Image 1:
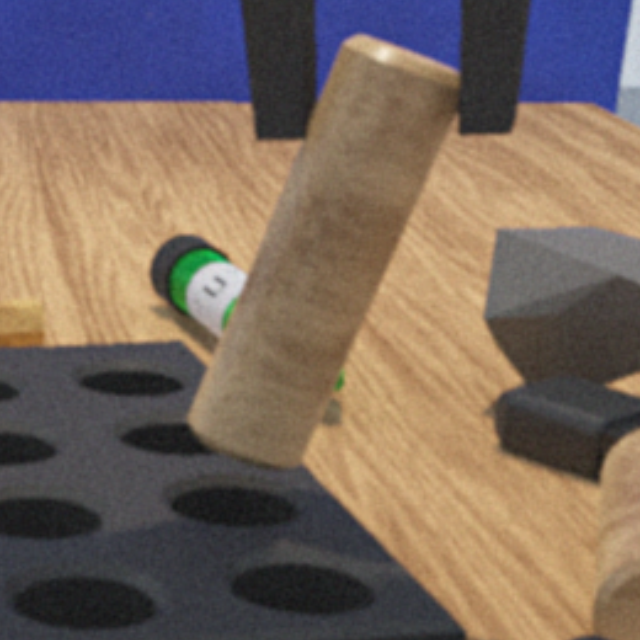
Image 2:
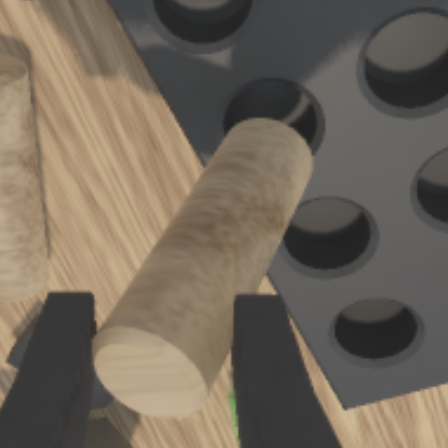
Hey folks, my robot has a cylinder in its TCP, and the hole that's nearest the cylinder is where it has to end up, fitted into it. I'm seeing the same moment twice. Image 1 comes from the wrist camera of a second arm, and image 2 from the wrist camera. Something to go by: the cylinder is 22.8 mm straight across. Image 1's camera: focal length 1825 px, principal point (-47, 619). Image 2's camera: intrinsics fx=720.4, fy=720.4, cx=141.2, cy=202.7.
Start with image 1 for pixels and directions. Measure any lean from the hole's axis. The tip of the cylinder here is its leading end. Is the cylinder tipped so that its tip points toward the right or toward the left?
Its tip points toward the left.
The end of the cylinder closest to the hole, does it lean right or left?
It leans left.
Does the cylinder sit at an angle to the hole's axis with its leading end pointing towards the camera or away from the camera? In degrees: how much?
Towards, 4°
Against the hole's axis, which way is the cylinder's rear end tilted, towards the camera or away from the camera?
Away
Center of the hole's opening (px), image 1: (234, 499)
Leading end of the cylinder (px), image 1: (241, 448)
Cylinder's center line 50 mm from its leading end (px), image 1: (349, 194)
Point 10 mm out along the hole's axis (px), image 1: (238, 449)
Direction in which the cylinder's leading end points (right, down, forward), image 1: [-0.32, 0.86, 0.39]
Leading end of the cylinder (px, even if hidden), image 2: (269, 154)
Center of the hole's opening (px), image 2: (269, 128)
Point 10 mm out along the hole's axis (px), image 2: (270, 146)
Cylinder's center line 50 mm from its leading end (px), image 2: (195, 287)
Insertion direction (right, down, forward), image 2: [0.14, -0.53, 0.84]
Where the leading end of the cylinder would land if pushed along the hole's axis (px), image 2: (268, 137)
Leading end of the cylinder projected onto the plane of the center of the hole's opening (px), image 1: (237, 494)
